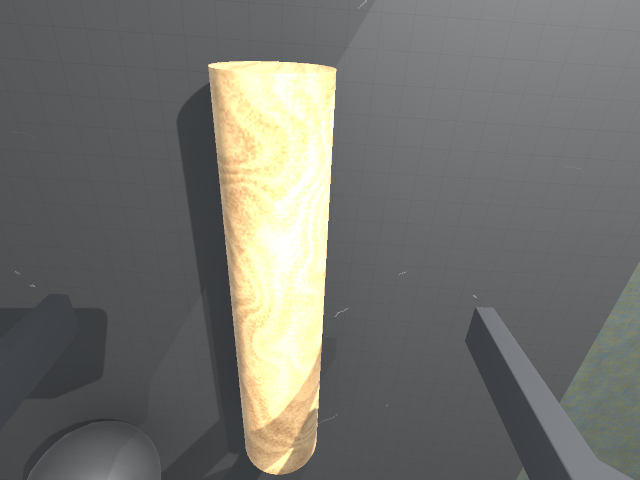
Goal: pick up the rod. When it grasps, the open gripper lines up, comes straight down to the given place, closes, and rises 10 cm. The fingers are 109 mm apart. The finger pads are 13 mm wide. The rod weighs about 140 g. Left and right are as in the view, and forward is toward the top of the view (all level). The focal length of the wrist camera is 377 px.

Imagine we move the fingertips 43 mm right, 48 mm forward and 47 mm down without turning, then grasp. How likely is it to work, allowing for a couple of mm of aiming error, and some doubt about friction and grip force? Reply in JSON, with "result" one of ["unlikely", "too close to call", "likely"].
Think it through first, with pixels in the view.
Open fingertips: [245, 98] and [582, 112]
Their height above the table: 21 mm
Way in: a finger hits the rod at [234, 84].
Answer: {"result": "unlikely"}
